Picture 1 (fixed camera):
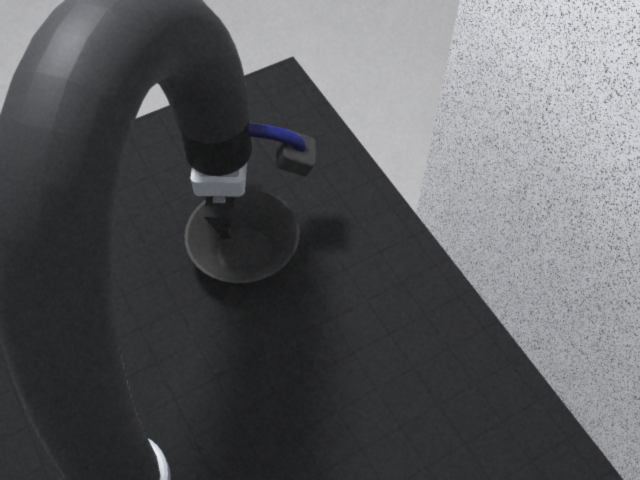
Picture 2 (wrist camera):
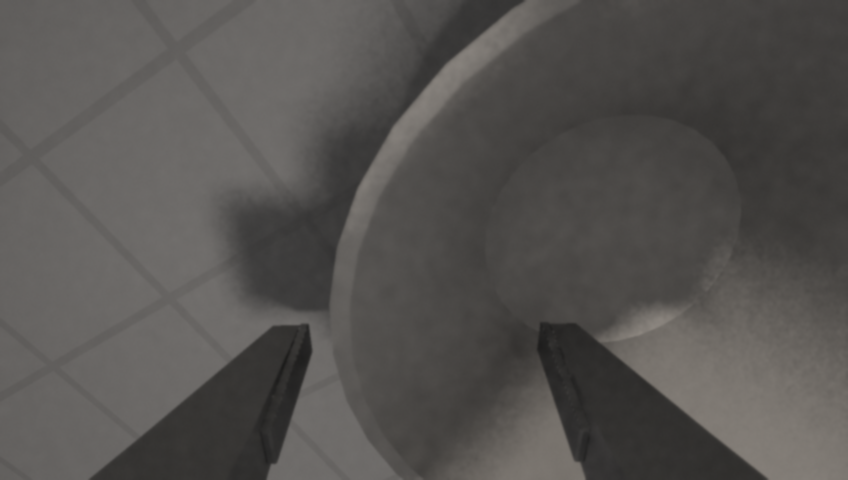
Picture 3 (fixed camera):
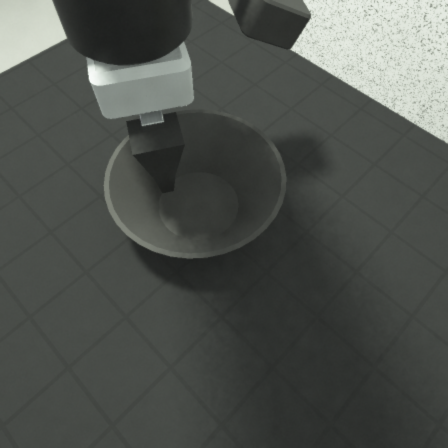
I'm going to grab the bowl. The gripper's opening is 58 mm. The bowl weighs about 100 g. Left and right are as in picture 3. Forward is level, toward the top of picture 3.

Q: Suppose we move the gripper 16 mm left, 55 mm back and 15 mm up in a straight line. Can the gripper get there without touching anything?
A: No.
